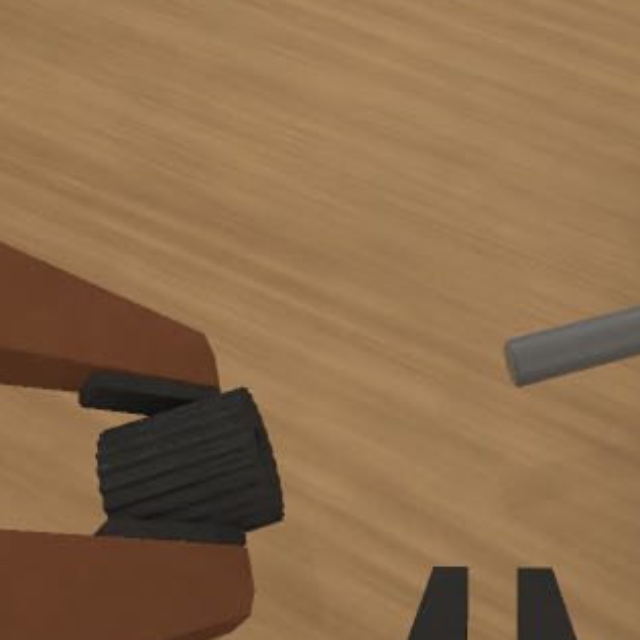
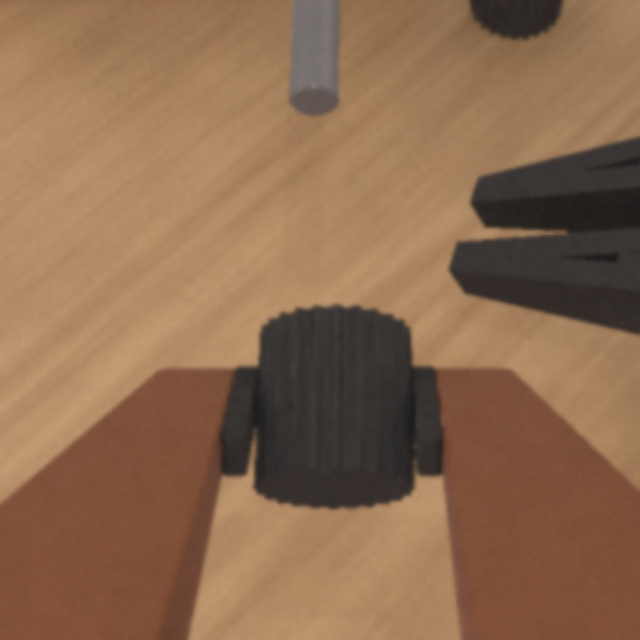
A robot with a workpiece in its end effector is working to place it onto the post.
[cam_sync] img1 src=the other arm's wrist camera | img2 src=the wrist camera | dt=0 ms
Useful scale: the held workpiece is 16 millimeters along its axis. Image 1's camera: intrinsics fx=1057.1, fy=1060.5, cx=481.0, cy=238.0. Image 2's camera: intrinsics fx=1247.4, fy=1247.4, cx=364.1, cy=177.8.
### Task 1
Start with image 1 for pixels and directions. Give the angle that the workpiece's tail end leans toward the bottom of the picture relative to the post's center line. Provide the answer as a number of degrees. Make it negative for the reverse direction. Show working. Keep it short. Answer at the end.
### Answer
Leading end at [263, 453]
10 mm back along its center line: [174, 481]
If it were straight, that would be at [172, 477]
The difference has a component of 4.7 px toward the bottom of the picture
At about 9.26 px/mm, that's 4.7 / 9.26 = 0.5 mm
Its tail end leans asin(0.5 / 10) = 3° that way, so its leading end points toward the top of the picture
So: 3
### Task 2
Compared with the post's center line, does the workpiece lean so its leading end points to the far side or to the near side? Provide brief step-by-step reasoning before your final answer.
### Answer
If it were straight, the workpiece would be seen about 94° from end-on
It's seen about 99° from end-on
Its tail end leans 99 - 94 = 5° to the far side, so its leading end points to the near side
So: Near side
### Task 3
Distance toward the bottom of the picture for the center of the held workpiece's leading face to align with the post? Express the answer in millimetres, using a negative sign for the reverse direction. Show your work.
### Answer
Leading end at [263, 453], post at [509, 364]
Gap along the axis ≈ 29.7 mm
Pushed straight on, it lands at [517, 384]
Its miss has a component of 21.8 px toward the bottom of the picture
Scale that way ≈ 8.67 px/mm
Offset = 21.8 / 8.67 = 2.5 mm
So: -2.5
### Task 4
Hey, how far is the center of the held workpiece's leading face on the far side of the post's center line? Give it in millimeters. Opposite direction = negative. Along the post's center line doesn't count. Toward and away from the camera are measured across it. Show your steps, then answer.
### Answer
Image 1: leading end at [263, 453], post at [509, 364]
Image 2: leading end at [335, 333], post at [313, 102]
Let g be the gap along the axis, d the offset away from image 1's camera, and s the offset downward in image 1
s ≈ 2.5 mm
In image 1 it looks 29.0 mm out along the axis: 0.98 g + 0.18 d = 29.0
In image 2 it looks 2.9 mm across the axis (right is positive): -0.44 d + 0.9 s = 2.9
Solving: g = 29.9 mm, d = -1.5 mm
So: -1.5
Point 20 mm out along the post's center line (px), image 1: [343, 408]
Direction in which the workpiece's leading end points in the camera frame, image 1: [0.95, -0.29, 0.10]
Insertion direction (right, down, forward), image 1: [0.96, -0.23, 0.18]
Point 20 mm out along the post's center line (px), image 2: [309, 252]
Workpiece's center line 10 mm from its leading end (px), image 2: [334, 430]
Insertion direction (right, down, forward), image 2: [0.00, -0.82, 0.57]
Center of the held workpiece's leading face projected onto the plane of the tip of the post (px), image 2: [338, 102]
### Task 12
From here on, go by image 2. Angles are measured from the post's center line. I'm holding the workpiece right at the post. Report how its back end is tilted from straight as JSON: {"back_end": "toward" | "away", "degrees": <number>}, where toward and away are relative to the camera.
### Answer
{"back_end": "away", "degrees": 6}
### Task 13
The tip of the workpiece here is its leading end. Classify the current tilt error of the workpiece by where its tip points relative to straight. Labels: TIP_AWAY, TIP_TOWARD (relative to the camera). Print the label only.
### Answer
TIP_TOWARD
